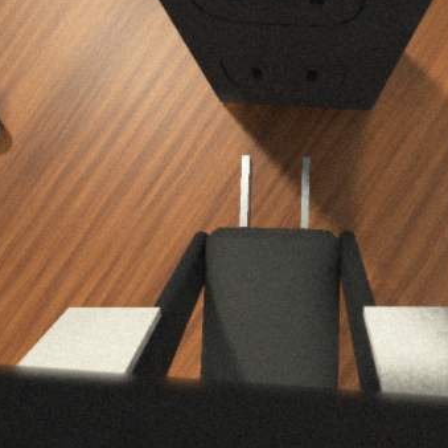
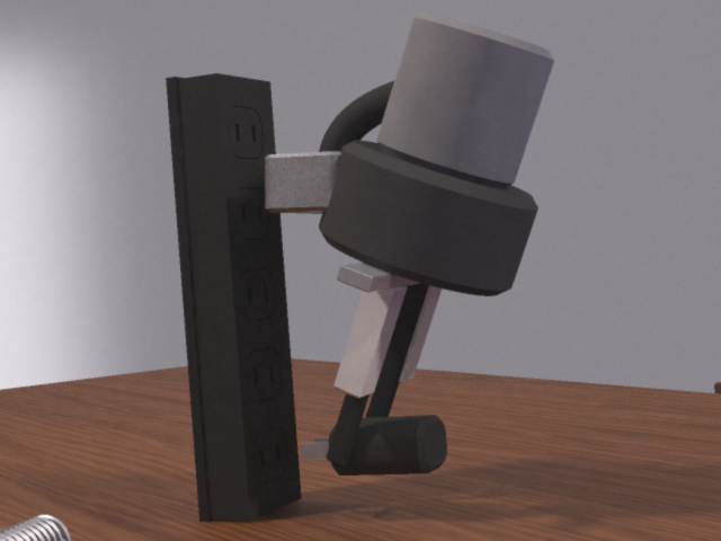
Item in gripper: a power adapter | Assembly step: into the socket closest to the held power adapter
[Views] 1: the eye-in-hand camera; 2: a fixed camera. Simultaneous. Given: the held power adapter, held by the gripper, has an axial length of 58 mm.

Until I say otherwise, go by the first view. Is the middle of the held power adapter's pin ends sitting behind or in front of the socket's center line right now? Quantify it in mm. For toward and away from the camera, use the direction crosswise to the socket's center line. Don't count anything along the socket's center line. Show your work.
The first view: tip at (276, 157), socket at (283, 74)
The second view: tip at (308, 448), socket at (269, 454)
Let g be the gap along the axis, d the offset away from the first view's camera, and s the offset to the right in the first view
s ≈ -0.4 mm
In the first view it looks 17.3 mm out along the axis: 0.94 g + 0.35 d = 17.3
In the second view it looks -3.1 mm across the axis (down is positive): 0.99 d - 0.13 s = -3.1
Solving: g = 19.6 mm, d = -3.2 mm
Answer: in front, 3.2 mm
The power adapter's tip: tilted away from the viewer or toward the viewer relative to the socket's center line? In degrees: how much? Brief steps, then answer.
If it were straight, the power adapter would be seen about 80° from end-on
It's seen about 78° from end-on
Its rear end leans 80 - 78 = 2° toward the viewer, so its tip points away from the viewer
Answer: away, 2°
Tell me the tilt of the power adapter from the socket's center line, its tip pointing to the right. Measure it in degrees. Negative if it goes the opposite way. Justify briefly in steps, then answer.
Tip at (276, 157)
30 mm back along its center line: (272, 298)
If it were straight, that would be at (267, 297)
The difference has a component of 5.0 px to the right
At about 4.7 px/mm, that's 5.0 / 4.7 = 1.1 mm
Its rear end leans asin(1.1 / 30) = 2° that way, so its tip points to the left
Answer: -2
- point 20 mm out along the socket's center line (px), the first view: (278, 162)
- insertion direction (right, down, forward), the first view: [0.06, -1.00, 0.05]
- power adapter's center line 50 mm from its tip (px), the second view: (418, 444)
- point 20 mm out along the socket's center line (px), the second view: (310, 455)
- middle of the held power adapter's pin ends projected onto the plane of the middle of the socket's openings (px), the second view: (269, 447)
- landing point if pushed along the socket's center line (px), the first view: (282, 69)
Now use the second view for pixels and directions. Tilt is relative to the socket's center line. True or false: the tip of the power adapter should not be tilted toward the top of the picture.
False
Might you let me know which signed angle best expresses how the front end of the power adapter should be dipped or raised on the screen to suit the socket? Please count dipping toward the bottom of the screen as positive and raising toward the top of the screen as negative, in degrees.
-2°
